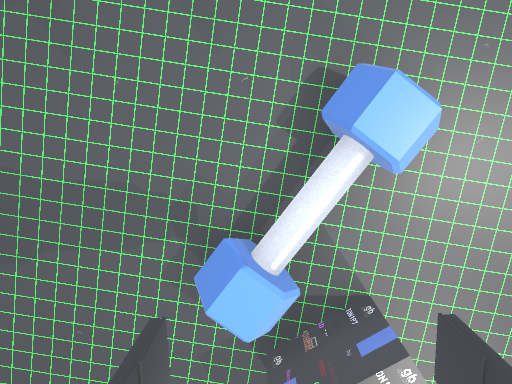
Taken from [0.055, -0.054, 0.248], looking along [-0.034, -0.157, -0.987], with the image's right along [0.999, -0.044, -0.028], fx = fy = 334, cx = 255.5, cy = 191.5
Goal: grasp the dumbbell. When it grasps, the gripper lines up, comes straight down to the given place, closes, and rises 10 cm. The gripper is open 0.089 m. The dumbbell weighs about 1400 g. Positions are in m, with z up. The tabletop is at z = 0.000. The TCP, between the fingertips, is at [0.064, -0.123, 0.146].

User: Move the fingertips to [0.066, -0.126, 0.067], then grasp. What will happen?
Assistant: The fingers miss it, and close on air.

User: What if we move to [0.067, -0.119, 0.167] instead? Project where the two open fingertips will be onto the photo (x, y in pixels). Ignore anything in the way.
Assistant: [155, 382] and [488, 380]

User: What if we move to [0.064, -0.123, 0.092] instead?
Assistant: [199, 282] and [380, 279]

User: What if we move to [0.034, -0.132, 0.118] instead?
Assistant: [118, 327] and [327, 325]
